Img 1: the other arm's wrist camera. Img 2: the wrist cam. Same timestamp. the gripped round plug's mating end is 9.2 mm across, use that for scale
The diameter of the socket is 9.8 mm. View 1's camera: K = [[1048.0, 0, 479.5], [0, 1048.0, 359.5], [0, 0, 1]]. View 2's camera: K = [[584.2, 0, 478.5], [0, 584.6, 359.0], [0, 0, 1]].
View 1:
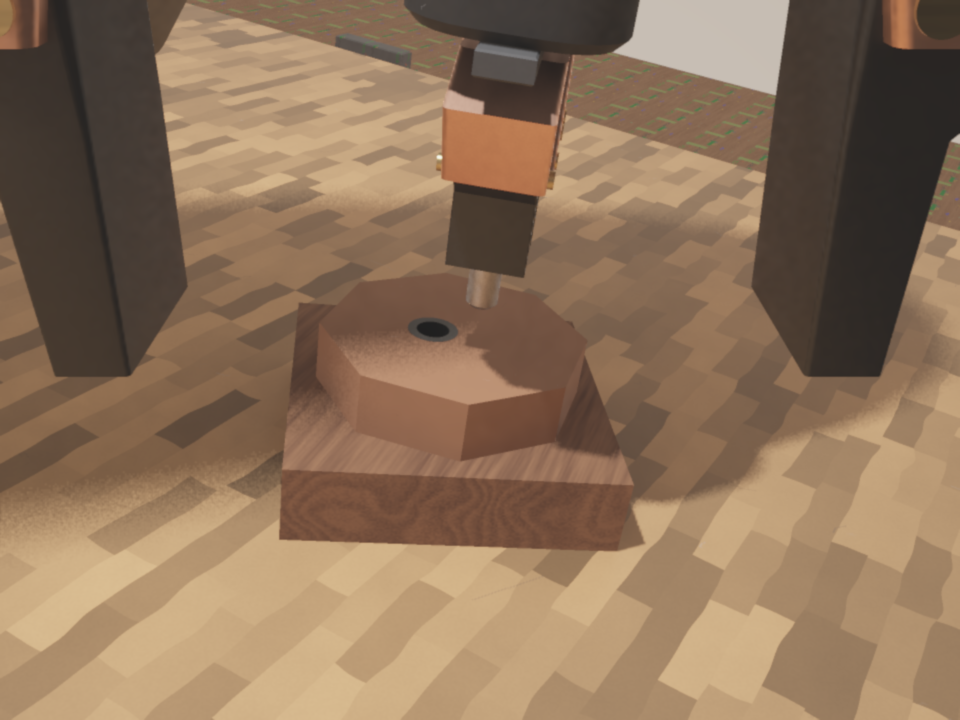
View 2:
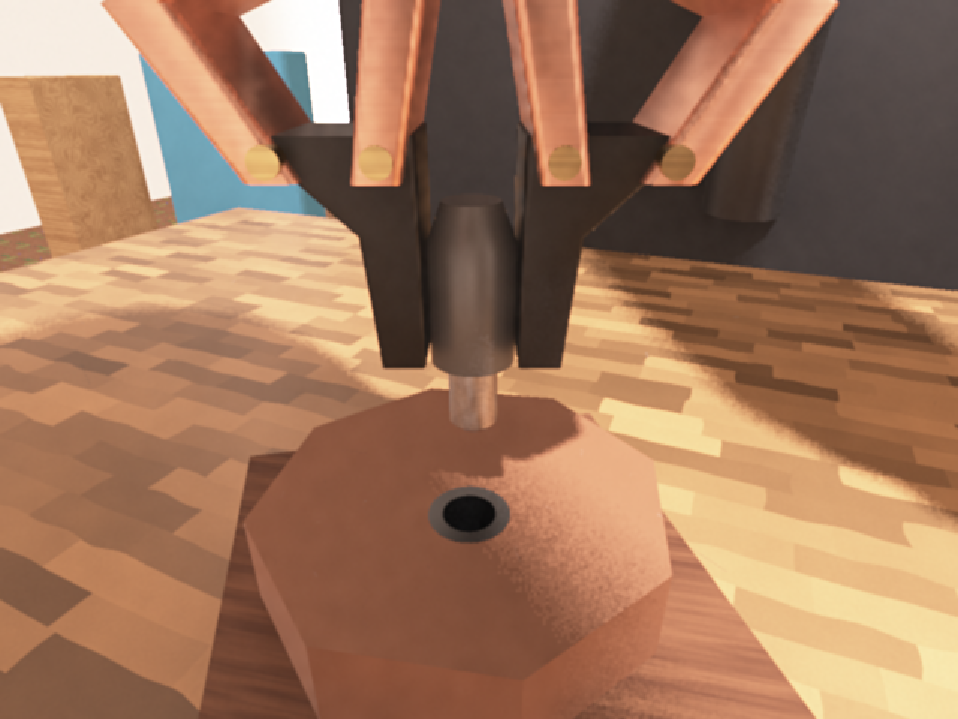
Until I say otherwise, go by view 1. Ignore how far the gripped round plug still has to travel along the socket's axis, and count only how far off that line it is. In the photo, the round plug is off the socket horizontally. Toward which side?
The right side
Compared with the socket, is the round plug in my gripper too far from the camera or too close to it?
It's too close to the camera.
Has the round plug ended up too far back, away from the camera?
No
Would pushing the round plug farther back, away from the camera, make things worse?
No
